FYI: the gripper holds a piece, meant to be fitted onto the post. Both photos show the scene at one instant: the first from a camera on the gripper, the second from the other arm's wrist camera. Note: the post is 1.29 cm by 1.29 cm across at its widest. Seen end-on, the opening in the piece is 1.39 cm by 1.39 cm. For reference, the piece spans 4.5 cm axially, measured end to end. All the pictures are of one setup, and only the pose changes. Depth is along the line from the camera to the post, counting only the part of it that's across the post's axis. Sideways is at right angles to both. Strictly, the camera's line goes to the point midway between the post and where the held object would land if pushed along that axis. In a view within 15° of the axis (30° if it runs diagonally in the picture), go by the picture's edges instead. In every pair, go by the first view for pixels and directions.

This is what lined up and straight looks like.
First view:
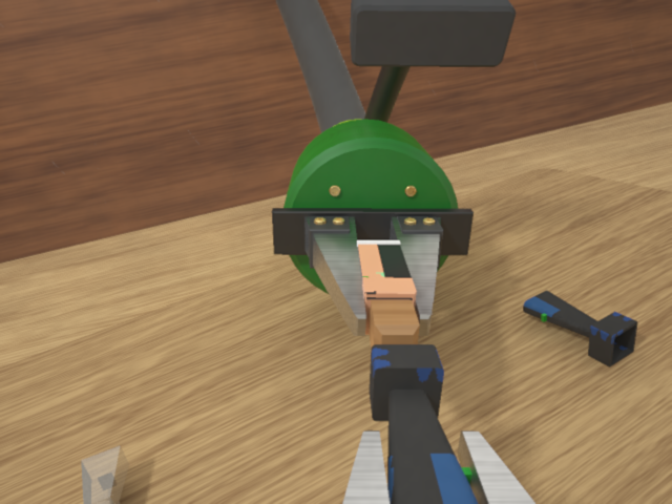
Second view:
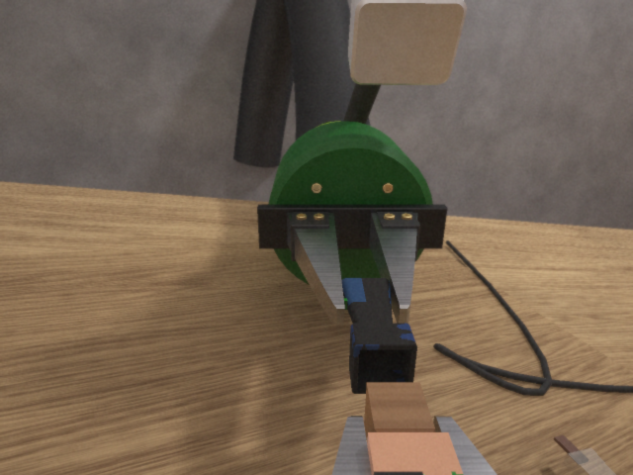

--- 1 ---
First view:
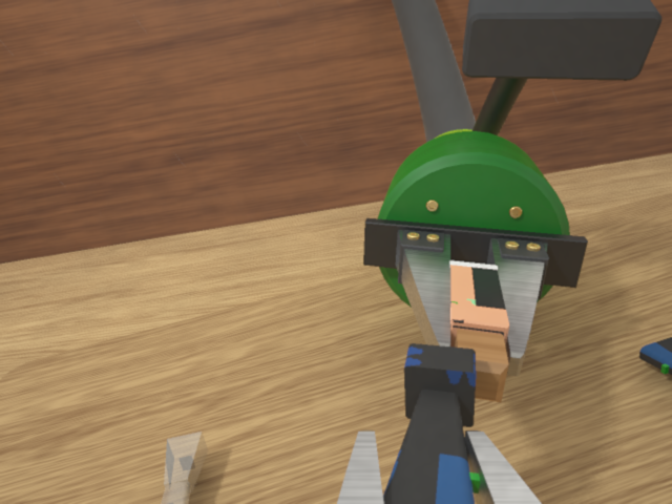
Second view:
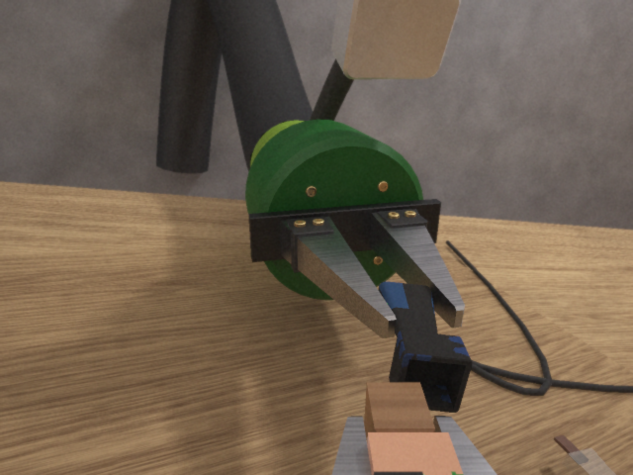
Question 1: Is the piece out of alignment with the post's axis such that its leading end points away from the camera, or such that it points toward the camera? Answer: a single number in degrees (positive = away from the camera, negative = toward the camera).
0
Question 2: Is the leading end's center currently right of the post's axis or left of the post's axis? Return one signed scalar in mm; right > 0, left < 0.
-9.9
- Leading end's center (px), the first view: (441, 371)
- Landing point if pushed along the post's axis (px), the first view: (441, 369)
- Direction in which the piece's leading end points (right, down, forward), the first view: [0.27, -0.39, 0.88]
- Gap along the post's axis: 0.9 mm

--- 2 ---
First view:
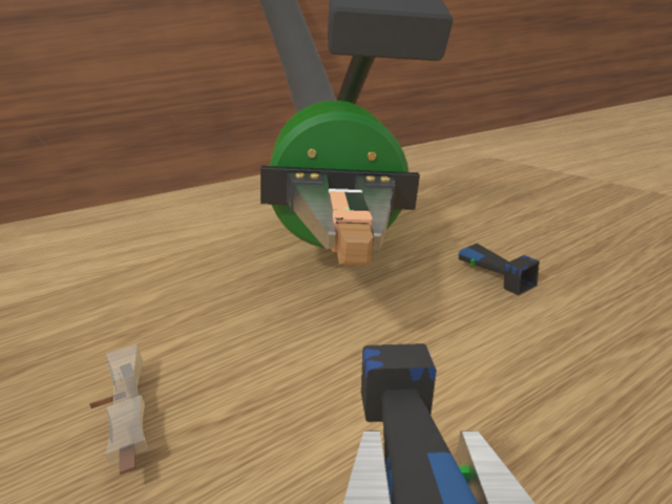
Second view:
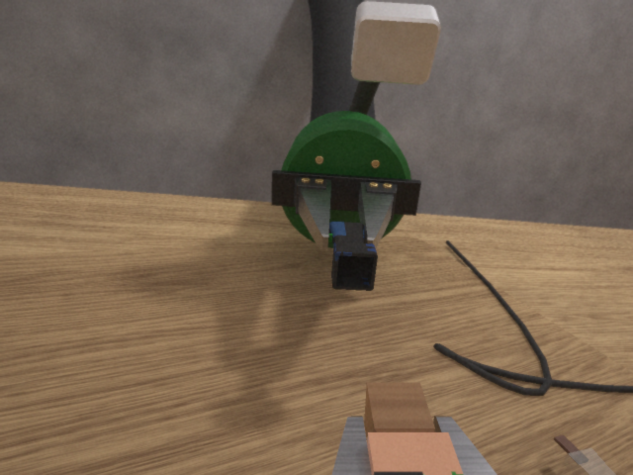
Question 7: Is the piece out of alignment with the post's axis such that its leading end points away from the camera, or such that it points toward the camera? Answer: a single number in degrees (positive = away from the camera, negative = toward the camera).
0
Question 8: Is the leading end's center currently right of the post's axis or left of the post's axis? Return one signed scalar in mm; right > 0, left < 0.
1.4
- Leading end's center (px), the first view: (392, 369)
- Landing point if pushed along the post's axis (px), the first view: (361, 257)
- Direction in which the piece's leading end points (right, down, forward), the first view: [-0.06, -0.41, 0.91]
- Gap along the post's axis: 69.9 mm

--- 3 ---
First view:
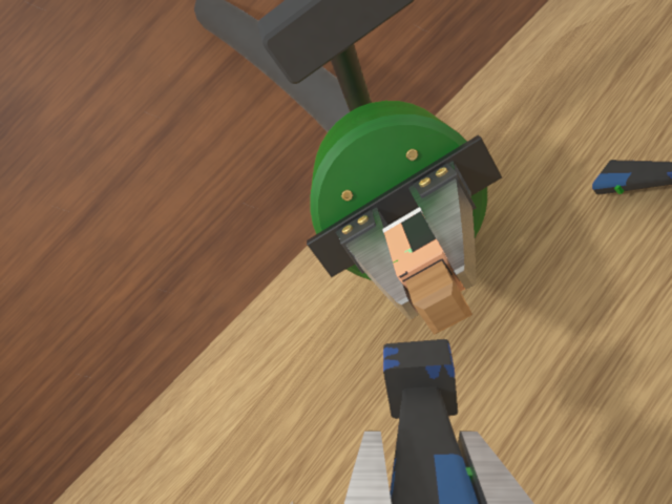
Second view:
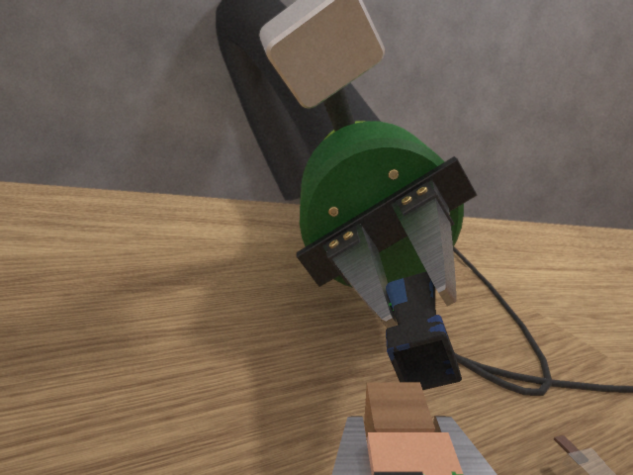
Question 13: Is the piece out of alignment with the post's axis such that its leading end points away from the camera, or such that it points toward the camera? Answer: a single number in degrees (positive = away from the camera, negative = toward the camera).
-1
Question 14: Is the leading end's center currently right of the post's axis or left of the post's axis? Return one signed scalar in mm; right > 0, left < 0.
-11.5
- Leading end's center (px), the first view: (418, 365)
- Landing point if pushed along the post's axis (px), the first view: (410, 336)
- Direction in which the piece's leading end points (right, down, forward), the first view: [0.10, -0.46, 0.88]
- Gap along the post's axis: 13.4 mm

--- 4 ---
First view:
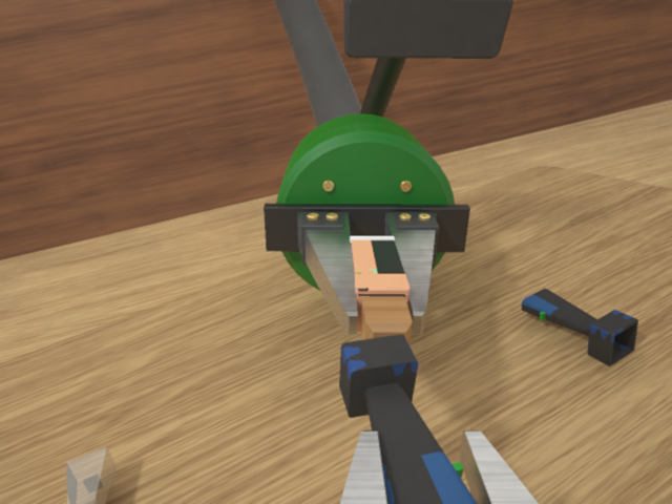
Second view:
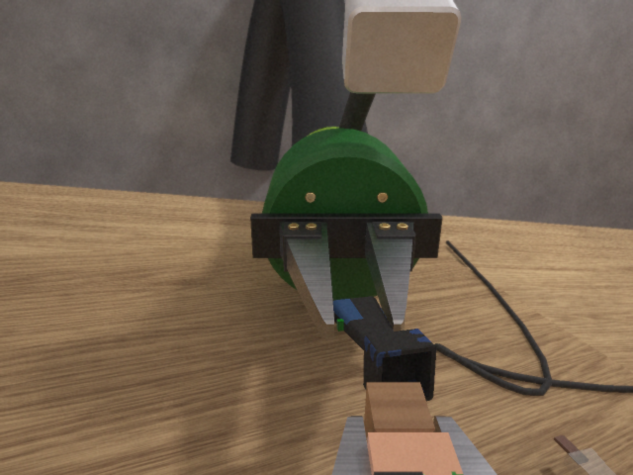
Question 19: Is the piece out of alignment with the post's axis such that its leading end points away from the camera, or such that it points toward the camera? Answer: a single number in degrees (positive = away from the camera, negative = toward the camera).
-10
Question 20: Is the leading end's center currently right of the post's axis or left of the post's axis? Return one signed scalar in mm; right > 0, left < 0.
-5.4
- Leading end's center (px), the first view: (370, 361)
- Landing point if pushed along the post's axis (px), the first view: (368, 345)
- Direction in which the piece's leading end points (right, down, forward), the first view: [-0.22, -0.52, 0.83]
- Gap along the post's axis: 6.9 mm

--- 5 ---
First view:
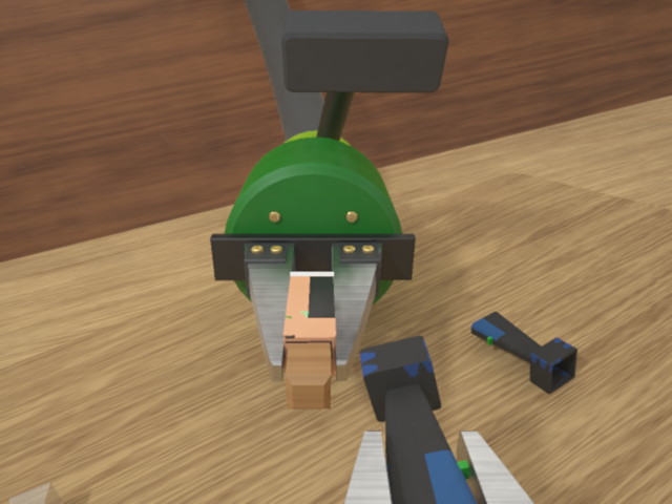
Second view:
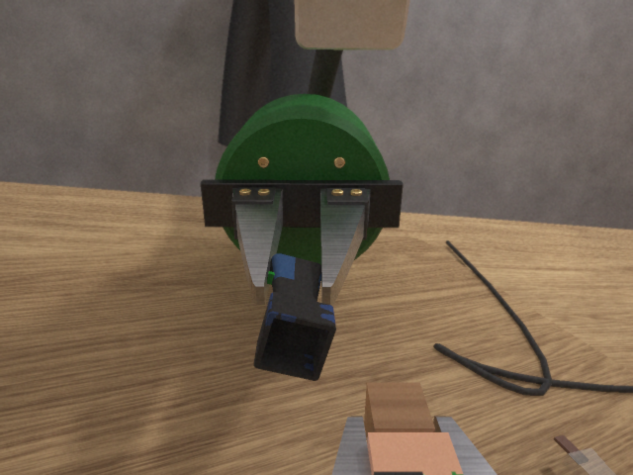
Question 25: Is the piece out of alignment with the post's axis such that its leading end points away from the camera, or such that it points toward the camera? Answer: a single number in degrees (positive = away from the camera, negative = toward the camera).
-2
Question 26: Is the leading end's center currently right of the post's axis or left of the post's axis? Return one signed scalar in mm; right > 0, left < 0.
25.1
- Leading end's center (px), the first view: (396, 365)
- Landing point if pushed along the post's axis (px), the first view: (395, 359)
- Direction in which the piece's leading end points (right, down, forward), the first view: [-0.03, -0.46, 0.89]
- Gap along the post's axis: 2.3 mm
